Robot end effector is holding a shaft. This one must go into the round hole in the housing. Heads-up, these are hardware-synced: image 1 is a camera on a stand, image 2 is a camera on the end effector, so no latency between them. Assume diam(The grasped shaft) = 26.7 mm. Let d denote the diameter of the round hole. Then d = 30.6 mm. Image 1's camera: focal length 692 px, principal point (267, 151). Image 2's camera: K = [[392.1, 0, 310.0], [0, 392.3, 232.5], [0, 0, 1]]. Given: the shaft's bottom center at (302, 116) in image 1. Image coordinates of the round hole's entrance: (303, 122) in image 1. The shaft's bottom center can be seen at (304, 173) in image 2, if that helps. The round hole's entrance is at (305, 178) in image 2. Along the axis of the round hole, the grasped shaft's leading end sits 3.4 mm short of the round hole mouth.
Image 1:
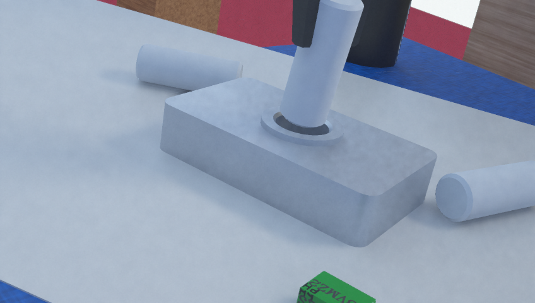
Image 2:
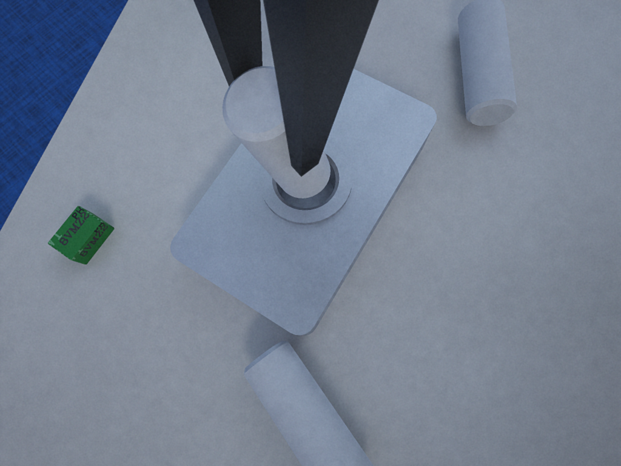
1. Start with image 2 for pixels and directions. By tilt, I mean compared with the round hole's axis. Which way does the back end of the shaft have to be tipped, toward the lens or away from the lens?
Away from the lens
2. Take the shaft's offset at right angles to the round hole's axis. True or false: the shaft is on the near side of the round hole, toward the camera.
False
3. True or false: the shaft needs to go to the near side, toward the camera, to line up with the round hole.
True
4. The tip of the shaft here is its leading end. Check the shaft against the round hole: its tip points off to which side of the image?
Right
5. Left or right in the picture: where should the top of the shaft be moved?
Right
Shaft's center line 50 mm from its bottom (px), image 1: (327, 35)
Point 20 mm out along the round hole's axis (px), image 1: (309, 88)
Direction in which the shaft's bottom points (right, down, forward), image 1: [-0.23, 0.81, 0.54]
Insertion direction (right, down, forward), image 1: [-0.17, 0.89, 0.41]
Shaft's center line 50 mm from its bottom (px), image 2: (277, 130)
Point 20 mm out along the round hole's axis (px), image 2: (303, 161)
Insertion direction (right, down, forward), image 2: [0.05, 0.26, 0.96]
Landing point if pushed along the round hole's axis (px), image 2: (304, 176)
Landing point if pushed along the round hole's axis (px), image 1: (300, 122)
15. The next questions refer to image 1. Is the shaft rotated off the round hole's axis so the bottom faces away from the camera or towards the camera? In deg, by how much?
Away, 8°
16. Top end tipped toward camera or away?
toward
